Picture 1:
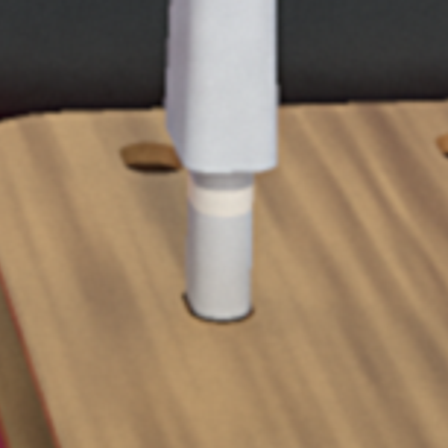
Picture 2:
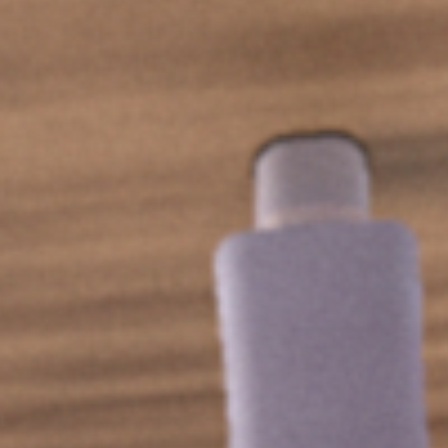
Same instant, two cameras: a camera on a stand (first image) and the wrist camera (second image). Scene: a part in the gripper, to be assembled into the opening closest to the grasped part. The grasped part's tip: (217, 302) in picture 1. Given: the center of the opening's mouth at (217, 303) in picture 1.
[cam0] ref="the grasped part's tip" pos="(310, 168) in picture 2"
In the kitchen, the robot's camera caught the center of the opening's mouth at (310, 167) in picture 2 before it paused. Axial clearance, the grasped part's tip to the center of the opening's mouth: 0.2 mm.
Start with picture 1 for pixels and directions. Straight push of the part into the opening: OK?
Yes. It's lined up and straight, so push it straight in.
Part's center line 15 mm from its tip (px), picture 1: (220, 130)
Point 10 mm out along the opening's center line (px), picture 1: (219, 189)
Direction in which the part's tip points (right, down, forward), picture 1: [-0.07, 0.91, 0.41]
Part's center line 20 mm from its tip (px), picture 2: (321, 327)
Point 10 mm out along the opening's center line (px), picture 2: (315, 243)
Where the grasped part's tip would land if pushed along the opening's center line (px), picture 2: (310, 167)
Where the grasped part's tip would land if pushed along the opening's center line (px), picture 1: (217, 303)
